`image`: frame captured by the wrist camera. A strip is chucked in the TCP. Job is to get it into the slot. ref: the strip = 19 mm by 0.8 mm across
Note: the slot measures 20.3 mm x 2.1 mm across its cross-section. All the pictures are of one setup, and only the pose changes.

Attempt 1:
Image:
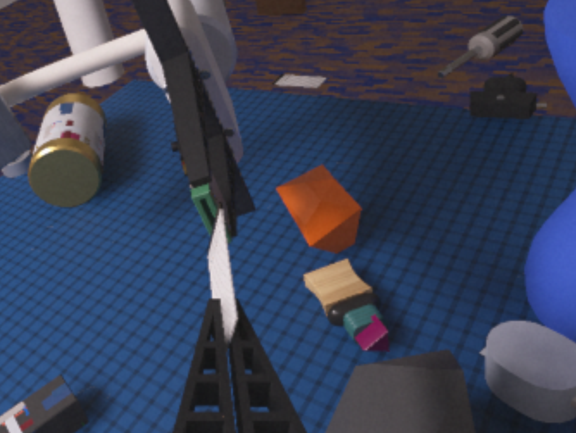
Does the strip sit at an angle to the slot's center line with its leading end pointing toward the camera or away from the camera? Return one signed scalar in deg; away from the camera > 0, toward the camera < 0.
0
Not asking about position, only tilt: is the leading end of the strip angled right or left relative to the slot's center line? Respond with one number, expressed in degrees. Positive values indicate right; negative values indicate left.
0
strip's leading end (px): [214, 225]
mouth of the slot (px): [212, 220]
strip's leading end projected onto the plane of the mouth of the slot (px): [209, 187]
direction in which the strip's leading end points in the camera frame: [0.02, -0.53, 0.85]

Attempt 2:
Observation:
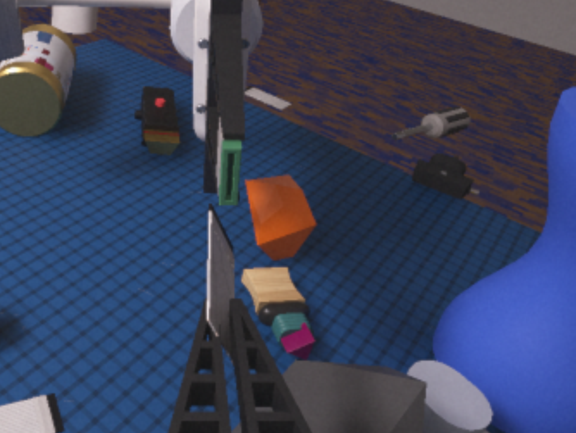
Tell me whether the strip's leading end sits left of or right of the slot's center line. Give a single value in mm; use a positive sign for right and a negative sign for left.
-4.6
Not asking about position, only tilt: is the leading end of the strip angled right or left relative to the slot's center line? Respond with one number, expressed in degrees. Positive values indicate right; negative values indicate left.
3
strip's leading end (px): [221, 226]
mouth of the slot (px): [230, 178]
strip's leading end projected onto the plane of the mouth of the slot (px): [217, 177]
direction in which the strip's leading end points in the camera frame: [0.10, -0.53, 0.84]
